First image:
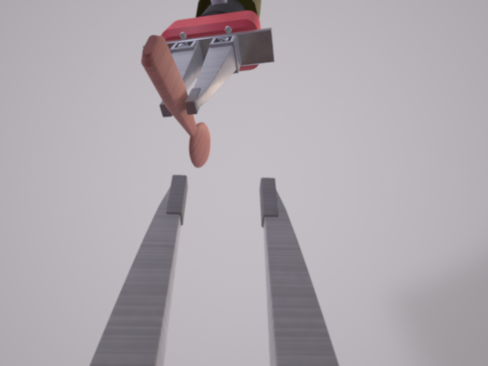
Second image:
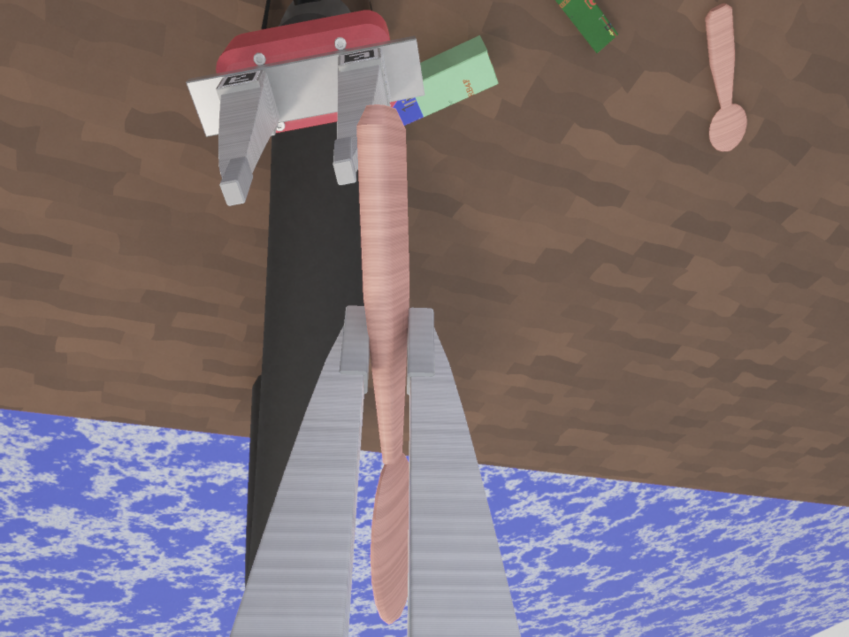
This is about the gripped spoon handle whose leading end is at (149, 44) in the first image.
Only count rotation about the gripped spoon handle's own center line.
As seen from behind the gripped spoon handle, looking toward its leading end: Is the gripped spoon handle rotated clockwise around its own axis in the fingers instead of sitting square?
no
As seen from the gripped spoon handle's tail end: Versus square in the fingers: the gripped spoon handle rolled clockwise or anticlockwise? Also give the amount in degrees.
19° anticlockwise
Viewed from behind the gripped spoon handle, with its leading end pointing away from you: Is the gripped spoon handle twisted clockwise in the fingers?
no
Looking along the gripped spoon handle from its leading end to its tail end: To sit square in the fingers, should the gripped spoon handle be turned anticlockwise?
yes
